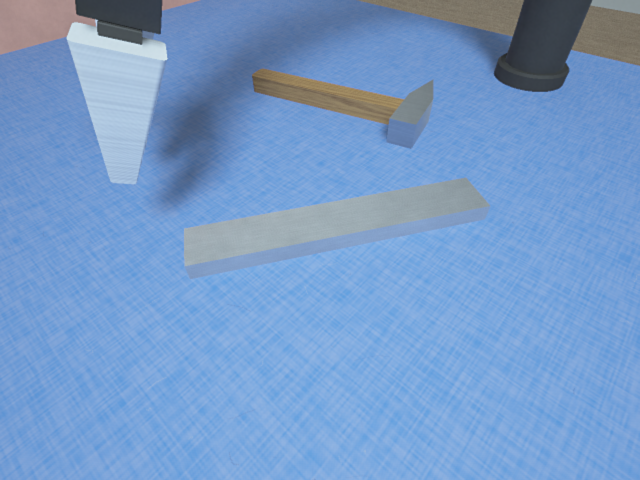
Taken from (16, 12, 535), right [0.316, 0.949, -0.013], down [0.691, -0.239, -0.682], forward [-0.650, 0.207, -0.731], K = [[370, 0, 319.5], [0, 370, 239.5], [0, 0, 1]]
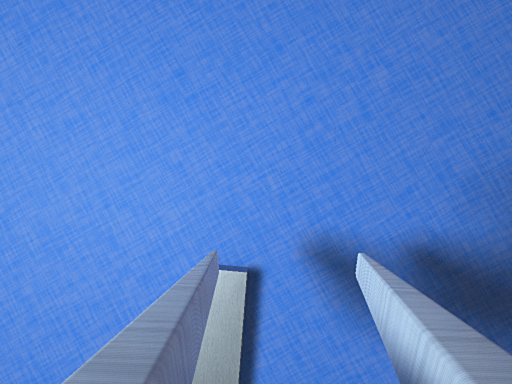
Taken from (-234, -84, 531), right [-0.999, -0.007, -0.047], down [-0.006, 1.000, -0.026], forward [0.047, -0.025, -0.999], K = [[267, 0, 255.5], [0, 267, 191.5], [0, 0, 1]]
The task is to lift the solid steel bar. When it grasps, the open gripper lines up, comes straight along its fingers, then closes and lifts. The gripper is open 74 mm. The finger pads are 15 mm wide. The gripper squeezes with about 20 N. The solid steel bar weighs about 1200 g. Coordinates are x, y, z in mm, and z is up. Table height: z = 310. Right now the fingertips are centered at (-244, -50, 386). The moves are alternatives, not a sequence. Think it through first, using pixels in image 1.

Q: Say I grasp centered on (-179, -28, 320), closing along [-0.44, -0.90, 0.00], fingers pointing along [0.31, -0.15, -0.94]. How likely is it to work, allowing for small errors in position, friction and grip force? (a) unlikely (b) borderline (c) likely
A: Open fingertips: (142, 264) and (237, 274)
Their height above the table: 10 mm
Way in: clear.
The fingers overlap it by 9 mm from their tips.
They meet a corner or a slope.
That's too steep for friction to hold.
Answer: a

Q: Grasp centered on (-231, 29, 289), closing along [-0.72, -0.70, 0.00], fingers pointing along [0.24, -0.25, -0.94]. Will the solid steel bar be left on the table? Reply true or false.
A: Open fingertips: (223, 220) and (290, 245)
Their height above the table: -21 mm
Way in: a finger hits the solid steel bar at (296, 208).
Answer: true

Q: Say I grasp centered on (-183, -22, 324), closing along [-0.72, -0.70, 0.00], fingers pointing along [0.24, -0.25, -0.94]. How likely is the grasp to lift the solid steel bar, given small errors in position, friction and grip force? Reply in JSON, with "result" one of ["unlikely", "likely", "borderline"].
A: Open fingertips: (157, 242) and (235, 277)
Their height above the table: 14 mm
Way in: clear.
The fingers overlap it by 4 mm from their tips.
They meet a corner or a slope.
That's too steep for friction to hold.
Answer: {"result": "unlikely"}

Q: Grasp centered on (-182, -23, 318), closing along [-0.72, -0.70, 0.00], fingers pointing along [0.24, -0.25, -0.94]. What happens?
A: Open fingertips: (160, 250) and (236, 284)
Their height above the table: 8 mm
Way in: clear.
The fingers overlap it by 11 mm from their tips.
They meet a corner or a slope.
That's too steep for friction to hold.
Answer: It slips out as the fingers close.

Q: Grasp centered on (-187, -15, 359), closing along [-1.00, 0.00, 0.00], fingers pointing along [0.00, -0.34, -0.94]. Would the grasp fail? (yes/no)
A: Open fingertips: (187, 187) and (197, 258)
Their height above the table: 49 mm
Way in: clear.
Between the pads: nothing. They close 33 mm short of it.
Answer: yes

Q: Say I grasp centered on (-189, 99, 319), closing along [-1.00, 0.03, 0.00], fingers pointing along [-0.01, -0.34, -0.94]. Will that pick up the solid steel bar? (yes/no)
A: Open fingertips: (330, 195) and (359, 254)
Their height above the table: 9 mm
Way in: clear.
The fingers overlap it by 10 mm from their tips.
Width at the pads: 40 mm
Once gripped, the pads press on it head-on.
Weight: about 1200 g
Center of mass: (340, 223)
The pads can hold that.
Answer: yes
